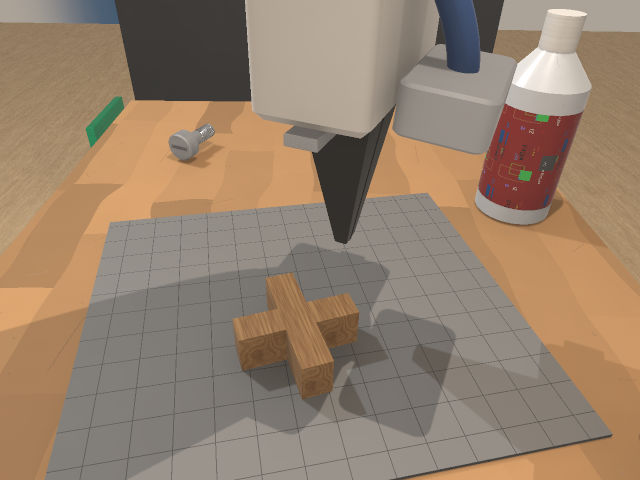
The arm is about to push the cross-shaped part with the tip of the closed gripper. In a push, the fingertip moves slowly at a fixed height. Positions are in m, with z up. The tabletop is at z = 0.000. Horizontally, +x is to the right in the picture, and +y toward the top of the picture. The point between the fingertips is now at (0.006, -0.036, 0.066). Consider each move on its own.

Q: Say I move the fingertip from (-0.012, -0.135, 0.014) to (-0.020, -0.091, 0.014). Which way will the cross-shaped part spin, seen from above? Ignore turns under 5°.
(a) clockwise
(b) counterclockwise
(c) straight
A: c

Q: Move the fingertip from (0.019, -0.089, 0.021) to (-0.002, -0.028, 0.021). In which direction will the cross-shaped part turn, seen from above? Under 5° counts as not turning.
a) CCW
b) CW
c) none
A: a

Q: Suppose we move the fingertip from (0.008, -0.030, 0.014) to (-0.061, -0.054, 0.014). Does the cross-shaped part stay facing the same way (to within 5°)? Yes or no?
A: No
